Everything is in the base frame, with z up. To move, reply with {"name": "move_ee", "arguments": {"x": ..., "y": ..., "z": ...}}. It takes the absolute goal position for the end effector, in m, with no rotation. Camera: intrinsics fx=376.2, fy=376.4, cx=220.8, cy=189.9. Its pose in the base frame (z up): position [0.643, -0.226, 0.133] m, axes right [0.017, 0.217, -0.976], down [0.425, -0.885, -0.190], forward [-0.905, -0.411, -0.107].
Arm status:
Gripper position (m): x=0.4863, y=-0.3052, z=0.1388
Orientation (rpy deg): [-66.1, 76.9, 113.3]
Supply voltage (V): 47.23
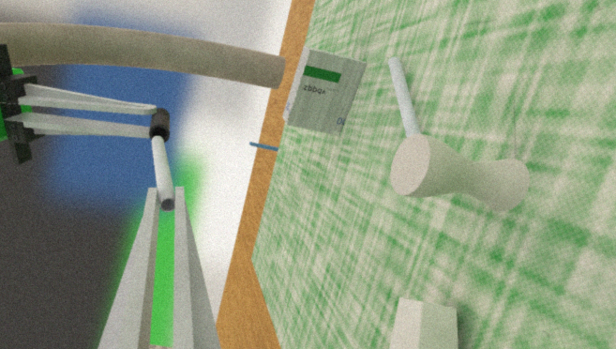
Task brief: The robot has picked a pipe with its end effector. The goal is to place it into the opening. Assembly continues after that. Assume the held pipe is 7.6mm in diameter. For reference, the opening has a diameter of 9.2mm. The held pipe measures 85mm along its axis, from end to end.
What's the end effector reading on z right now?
0.1388 m
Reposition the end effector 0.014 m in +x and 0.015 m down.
{"name": "move_ee", "arguments": {"x": 0.5003, "y": -0.3052, "z": 0.1238}}
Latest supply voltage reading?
47.23 V
